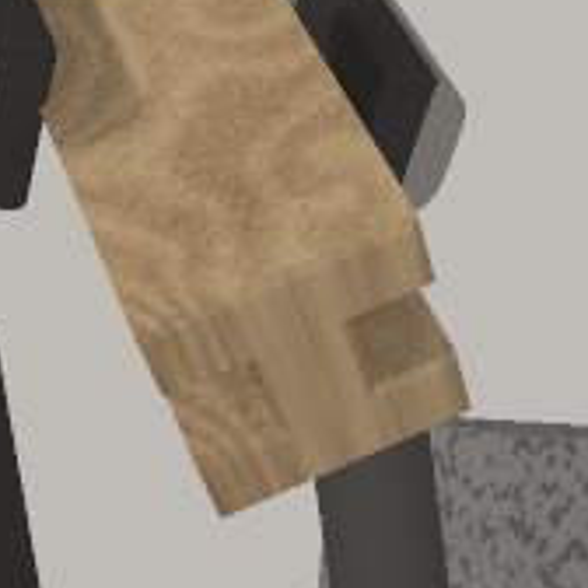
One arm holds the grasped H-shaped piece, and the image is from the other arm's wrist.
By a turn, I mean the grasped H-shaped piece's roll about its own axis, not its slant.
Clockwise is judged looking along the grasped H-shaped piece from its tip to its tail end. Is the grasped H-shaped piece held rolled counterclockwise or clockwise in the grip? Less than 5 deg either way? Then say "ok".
counterclockwise
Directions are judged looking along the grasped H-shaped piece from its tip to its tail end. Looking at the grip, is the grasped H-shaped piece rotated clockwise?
no
